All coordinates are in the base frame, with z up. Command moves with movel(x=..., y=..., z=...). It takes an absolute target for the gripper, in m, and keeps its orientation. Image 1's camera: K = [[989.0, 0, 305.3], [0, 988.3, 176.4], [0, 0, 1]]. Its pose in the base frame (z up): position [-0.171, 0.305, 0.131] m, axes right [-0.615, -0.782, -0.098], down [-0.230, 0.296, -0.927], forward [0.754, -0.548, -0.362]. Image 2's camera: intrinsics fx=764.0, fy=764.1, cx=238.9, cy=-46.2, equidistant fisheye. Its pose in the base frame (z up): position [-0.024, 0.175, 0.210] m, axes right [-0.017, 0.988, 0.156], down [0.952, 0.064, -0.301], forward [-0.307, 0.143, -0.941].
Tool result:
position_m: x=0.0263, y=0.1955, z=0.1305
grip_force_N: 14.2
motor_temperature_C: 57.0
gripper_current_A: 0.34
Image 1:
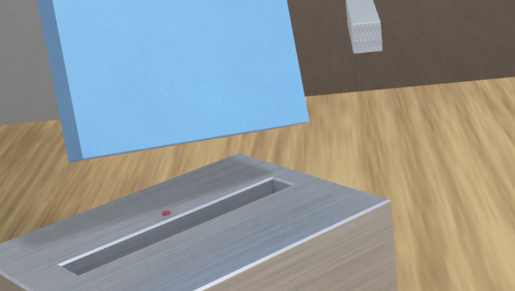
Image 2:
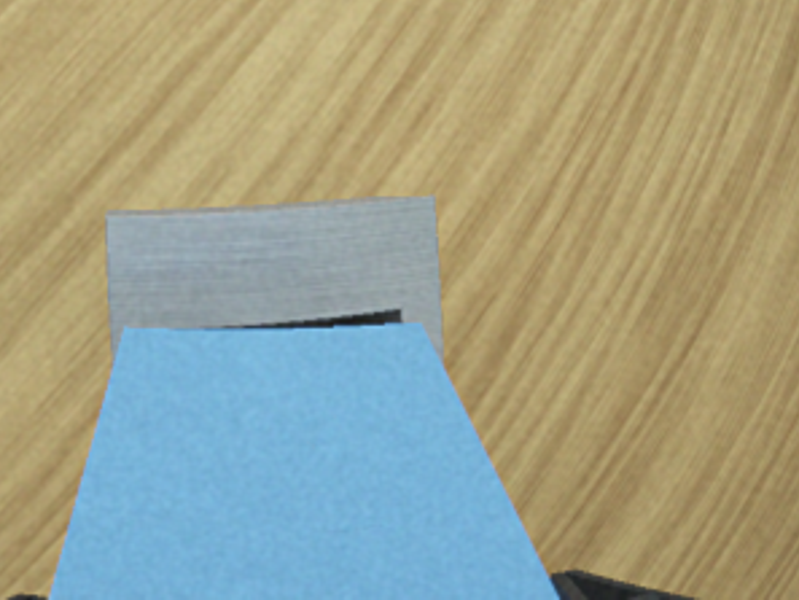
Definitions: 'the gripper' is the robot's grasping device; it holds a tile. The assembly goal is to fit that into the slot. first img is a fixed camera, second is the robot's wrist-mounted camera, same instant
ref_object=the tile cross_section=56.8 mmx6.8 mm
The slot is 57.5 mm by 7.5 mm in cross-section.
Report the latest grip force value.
14.2 N

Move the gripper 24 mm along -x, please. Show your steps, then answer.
Now at x=0.0263, y=0.1955, z=0.1305
Move by x=-0.0240, y=0.0000, z=0.0000
x: 0.0263 - 0.0240 = 0.0023
y: 0.1955 + 0.0000 = 0.1955
z: 0.1305 + 0.0000 = 0.1305
So: movel(x=0.0023, y=0.1955, z=0.1305)
